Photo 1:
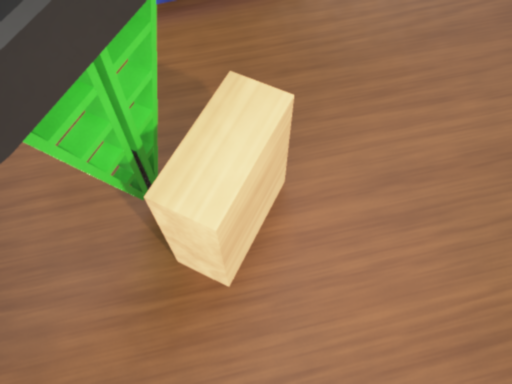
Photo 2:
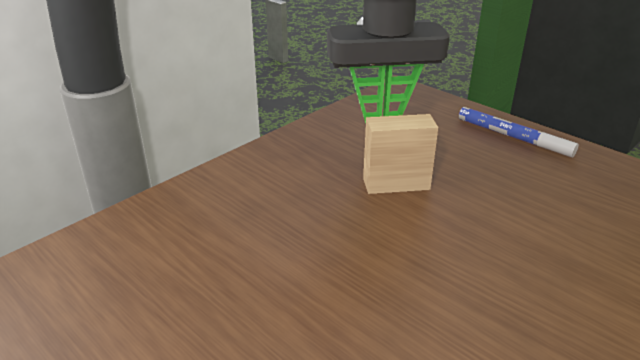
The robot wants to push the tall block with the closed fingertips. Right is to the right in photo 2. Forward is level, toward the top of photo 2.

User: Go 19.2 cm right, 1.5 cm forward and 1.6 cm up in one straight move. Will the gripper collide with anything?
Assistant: No
